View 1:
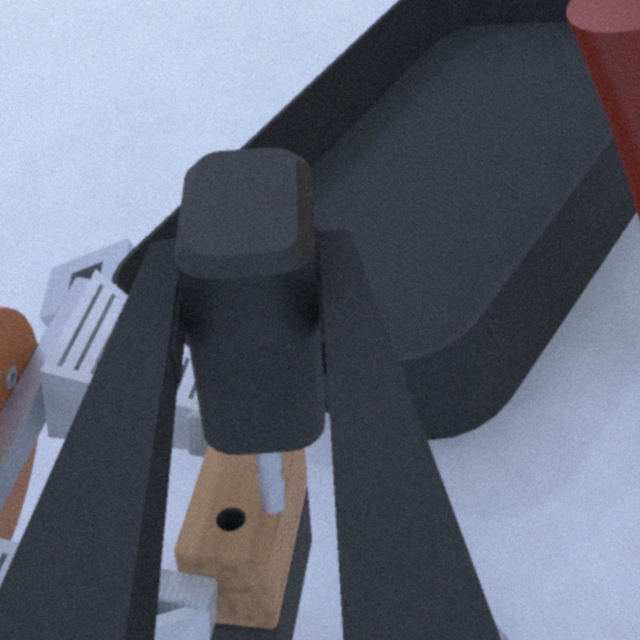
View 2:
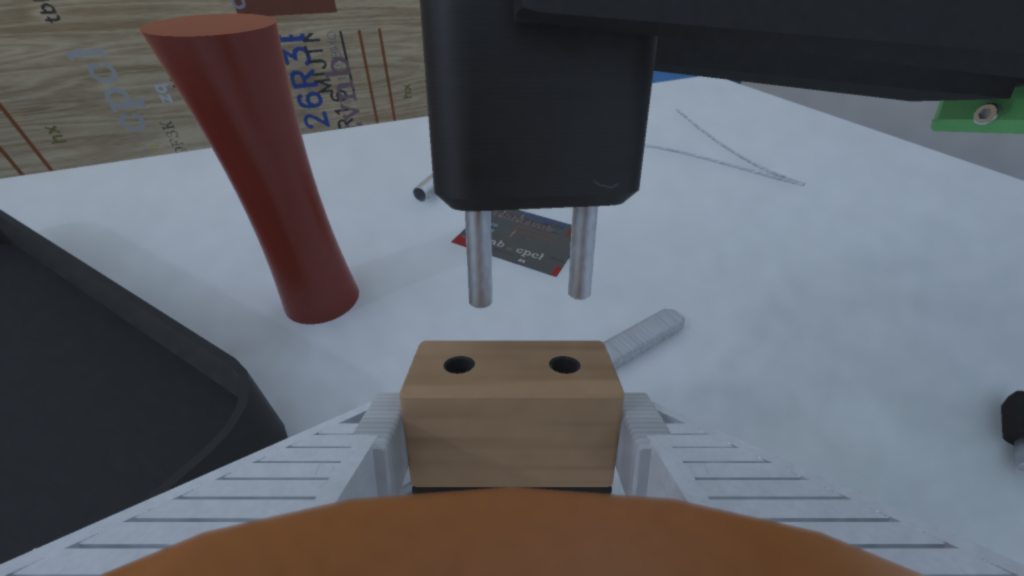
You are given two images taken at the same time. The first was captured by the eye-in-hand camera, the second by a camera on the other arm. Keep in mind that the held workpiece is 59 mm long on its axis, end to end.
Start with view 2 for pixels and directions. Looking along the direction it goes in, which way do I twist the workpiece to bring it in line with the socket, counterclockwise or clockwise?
Twist it 11° clockwise.

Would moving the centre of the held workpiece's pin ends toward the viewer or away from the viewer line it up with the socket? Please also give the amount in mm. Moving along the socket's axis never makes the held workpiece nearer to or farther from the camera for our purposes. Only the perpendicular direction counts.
toward, 7.7 mm

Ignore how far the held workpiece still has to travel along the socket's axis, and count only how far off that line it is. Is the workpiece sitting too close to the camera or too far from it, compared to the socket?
Too far
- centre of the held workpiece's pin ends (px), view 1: (273, 464)
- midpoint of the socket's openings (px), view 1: (242, 479)
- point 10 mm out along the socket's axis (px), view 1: (237, 444)
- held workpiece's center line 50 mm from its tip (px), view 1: (249, 246)
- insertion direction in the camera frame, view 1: [0.03, 0.81, 0.59]
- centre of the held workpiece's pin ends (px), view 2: (531, 300)
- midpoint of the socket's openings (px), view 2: (512, 364)
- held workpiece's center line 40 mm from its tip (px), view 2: (536, 57)
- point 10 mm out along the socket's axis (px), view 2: (512, 314)
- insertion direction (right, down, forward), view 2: [0.00, 0.92, 0.39]
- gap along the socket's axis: 9.2 mm
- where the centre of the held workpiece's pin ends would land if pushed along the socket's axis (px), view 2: (530, 342)
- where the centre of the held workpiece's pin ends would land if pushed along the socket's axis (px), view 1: (277, 497)

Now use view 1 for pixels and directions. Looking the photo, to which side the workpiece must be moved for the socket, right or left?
Left

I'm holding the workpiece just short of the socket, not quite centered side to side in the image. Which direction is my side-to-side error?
Rightward.
